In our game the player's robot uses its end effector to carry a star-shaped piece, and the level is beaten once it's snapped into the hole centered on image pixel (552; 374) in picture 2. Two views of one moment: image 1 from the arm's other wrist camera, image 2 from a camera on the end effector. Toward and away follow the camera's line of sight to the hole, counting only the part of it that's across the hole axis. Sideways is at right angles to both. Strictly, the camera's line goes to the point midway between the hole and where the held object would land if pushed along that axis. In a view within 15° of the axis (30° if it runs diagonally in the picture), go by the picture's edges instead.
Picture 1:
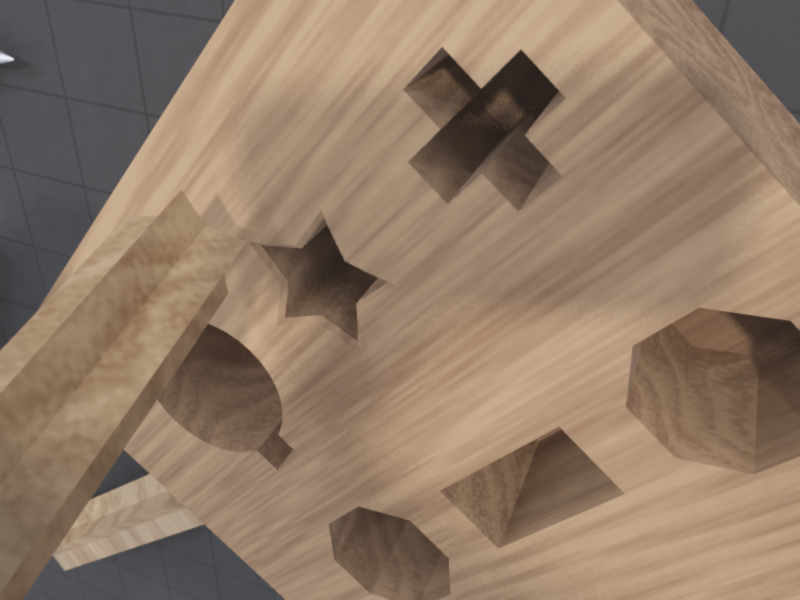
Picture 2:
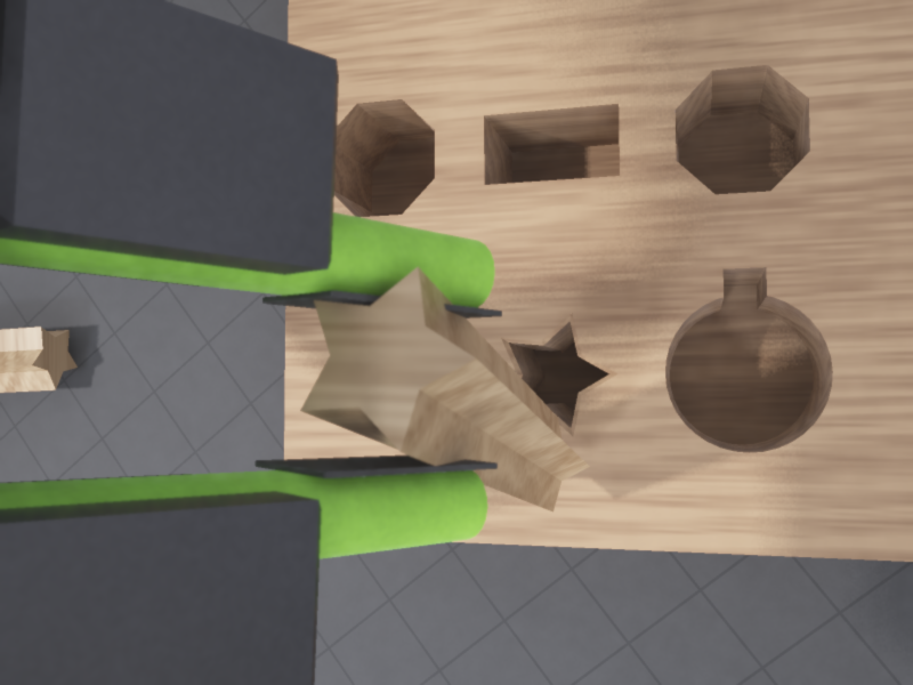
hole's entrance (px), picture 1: (319, 285)
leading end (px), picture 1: (188, 244)
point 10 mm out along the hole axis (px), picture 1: (287, 318)
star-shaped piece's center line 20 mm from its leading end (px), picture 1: (112, 340)
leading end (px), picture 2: (540, 463)
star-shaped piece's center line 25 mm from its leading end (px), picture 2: (514, 446)
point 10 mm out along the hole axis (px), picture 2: (544, 373)
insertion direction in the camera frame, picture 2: [0.26, 0.06, 0.96]
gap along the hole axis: 0.0134 m
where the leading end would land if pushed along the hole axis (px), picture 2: (552, 458)
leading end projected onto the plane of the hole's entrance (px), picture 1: (241, 205)
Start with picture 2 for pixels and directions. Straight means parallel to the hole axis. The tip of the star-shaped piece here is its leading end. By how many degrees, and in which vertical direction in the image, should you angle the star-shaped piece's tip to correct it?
11° up
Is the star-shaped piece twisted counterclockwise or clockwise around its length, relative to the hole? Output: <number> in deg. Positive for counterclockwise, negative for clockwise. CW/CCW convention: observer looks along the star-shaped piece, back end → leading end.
-2
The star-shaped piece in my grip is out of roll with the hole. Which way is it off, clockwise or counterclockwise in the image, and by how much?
Clockwise, by 2°.
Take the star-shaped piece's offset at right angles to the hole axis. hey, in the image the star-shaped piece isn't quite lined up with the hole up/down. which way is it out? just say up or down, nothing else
down
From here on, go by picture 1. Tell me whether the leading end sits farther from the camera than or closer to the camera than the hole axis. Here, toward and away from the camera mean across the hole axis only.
farther
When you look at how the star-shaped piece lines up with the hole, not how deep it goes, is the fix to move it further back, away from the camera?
No
